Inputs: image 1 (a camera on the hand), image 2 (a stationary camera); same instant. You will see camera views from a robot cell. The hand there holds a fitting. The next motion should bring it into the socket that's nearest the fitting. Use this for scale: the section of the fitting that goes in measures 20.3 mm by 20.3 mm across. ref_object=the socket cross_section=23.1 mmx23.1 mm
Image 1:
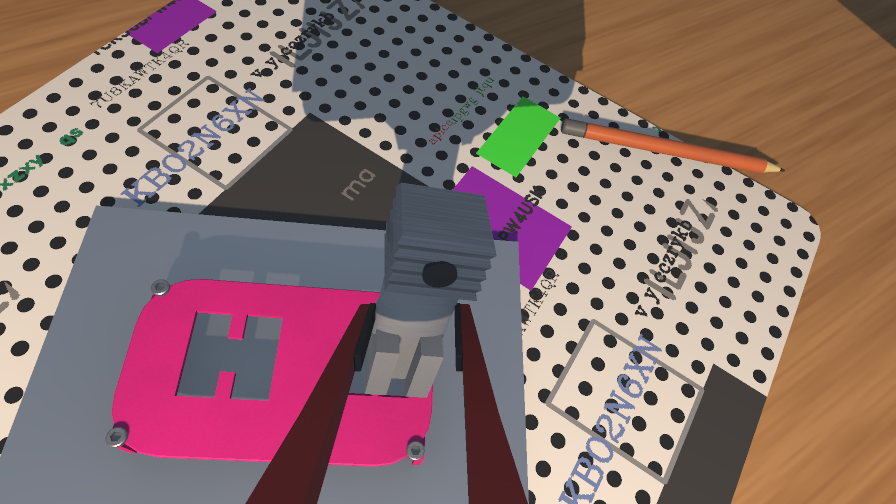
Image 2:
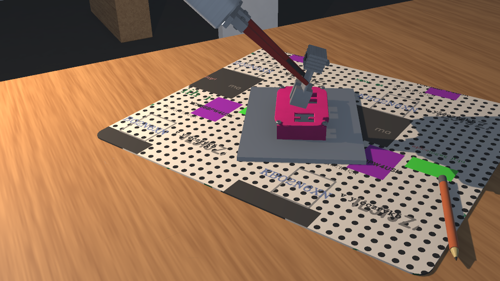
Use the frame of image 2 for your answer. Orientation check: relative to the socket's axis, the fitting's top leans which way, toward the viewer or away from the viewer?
toward
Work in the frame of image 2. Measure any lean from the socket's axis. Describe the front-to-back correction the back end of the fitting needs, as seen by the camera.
Leaning away from the camera
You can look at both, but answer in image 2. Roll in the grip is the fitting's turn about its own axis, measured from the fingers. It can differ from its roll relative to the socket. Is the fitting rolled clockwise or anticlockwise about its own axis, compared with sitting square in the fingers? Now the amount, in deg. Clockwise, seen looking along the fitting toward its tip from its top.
anticlockwise, 5°
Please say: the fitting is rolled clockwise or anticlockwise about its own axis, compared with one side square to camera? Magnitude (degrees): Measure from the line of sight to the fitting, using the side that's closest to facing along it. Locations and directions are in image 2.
Hard to tell from this view: somewhere between 4° anticlockwise and 32° anticlockwise. A closer look or another angle would help.
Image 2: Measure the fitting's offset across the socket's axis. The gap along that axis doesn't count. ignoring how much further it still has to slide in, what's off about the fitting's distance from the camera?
it's too close
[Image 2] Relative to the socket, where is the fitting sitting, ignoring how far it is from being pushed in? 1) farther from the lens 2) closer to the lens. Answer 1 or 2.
2
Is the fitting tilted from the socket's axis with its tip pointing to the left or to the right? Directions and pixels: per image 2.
left
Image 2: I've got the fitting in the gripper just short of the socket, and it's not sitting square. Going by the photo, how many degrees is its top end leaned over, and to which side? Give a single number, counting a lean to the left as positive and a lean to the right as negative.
-18°
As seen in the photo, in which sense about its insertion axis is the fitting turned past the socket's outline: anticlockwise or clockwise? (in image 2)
anticlockwise
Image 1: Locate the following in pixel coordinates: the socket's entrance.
[378, 363]
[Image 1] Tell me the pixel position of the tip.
[395, 370]
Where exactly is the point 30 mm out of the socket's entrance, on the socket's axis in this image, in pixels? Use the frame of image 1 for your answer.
[379, 337]
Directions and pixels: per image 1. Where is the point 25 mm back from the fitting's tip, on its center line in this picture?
[410, 325]
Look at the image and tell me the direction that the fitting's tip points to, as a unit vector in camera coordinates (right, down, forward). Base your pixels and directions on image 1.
[-0.25, 0.70, 0.67]
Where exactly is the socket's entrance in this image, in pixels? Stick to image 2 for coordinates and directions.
[304, 117]
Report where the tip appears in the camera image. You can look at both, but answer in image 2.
[297, 102]
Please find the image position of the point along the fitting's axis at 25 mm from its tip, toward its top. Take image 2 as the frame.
[304, 85]
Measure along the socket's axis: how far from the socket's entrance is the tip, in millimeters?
23.2 mm
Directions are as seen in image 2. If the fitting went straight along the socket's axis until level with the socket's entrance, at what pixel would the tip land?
[297, 119]
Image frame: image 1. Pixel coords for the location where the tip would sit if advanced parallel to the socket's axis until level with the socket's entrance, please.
[392, 387]
